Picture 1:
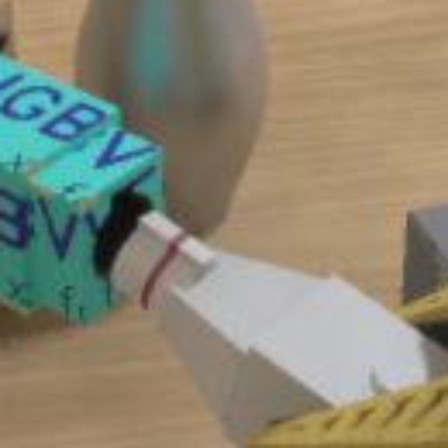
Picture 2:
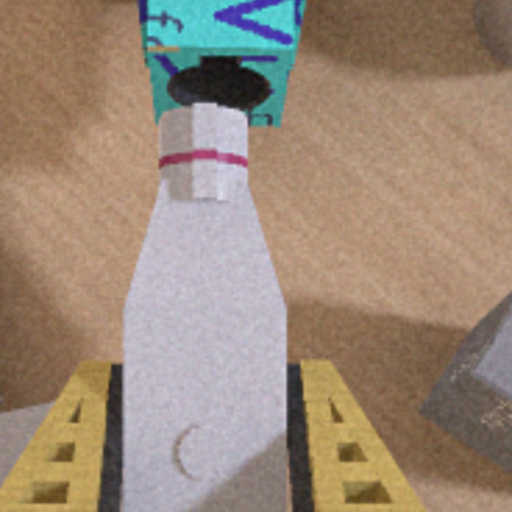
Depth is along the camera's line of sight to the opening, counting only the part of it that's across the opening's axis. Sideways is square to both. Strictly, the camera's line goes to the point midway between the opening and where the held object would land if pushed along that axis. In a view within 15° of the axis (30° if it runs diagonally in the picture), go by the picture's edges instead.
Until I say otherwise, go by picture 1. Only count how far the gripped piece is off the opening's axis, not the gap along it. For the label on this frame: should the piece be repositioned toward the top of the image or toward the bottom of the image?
Top
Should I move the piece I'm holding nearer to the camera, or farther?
I should move it farther.
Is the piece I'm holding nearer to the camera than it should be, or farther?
It's nearer than it should be.
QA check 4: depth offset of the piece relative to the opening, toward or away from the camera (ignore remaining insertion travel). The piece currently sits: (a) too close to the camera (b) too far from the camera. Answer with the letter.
a
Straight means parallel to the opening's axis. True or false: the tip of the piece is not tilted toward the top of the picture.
False
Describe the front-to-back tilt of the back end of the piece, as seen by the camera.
Leaning away from the camera
